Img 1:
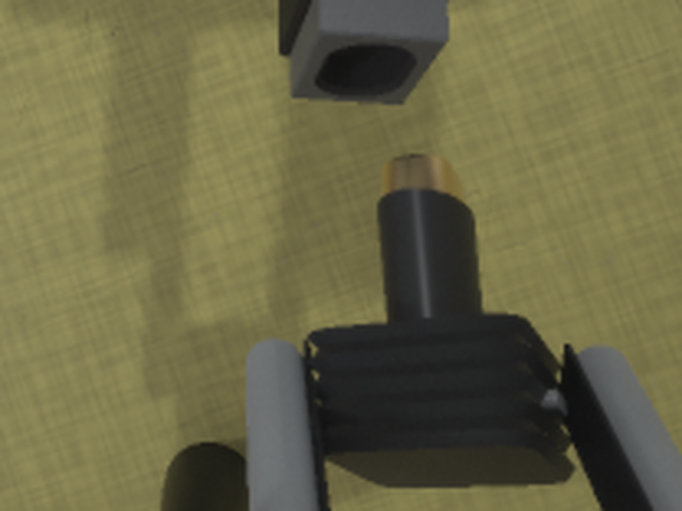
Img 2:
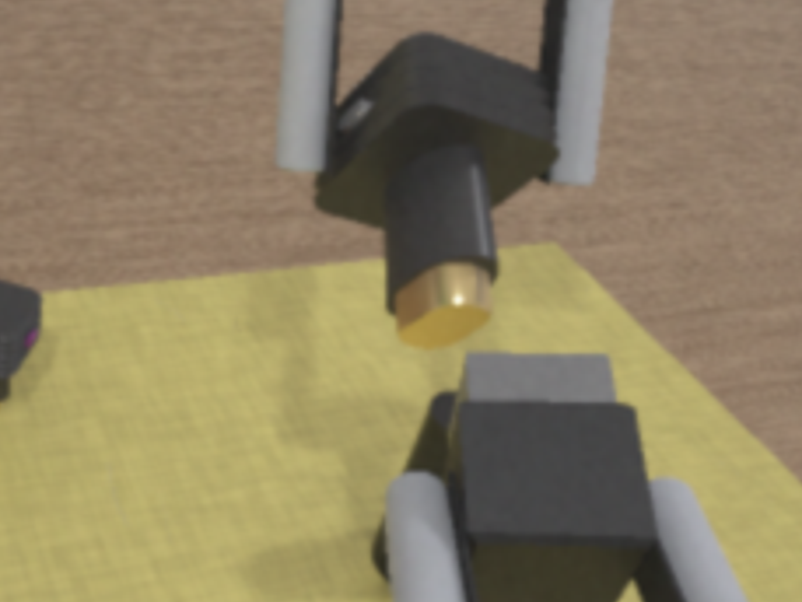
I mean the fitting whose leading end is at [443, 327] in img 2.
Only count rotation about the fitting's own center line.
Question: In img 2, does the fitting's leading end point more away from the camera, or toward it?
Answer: toward
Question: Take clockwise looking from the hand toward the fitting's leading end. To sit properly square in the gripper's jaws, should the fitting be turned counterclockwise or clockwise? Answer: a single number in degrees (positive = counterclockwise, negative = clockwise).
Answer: -24
